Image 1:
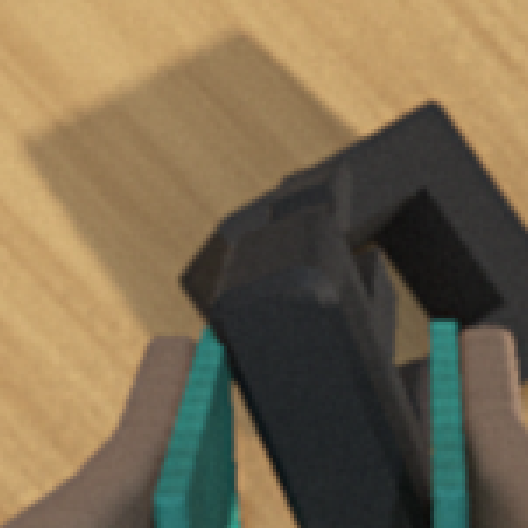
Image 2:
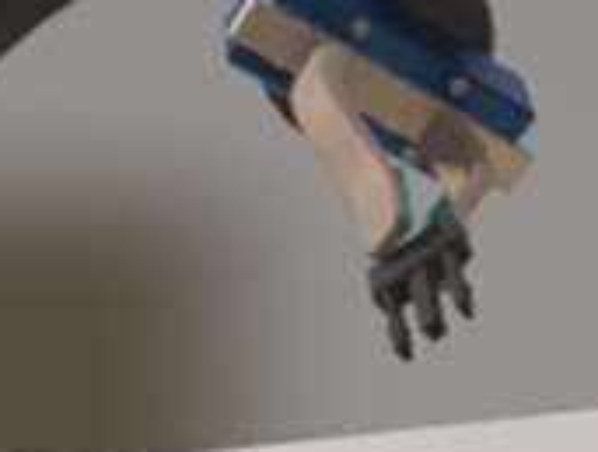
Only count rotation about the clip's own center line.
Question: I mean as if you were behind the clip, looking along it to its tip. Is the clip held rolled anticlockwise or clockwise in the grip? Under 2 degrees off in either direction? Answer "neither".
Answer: anticlockwise

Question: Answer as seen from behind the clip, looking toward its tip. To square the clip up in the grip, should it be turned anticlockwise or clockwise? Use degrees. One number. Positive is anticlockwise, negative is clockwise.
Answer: -19.0

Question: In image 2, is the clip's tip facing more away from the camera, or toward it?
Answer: toward

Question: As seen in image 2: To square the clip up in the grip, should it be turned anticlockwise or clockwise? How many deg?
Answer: anticlockwise, 19.0 degrees
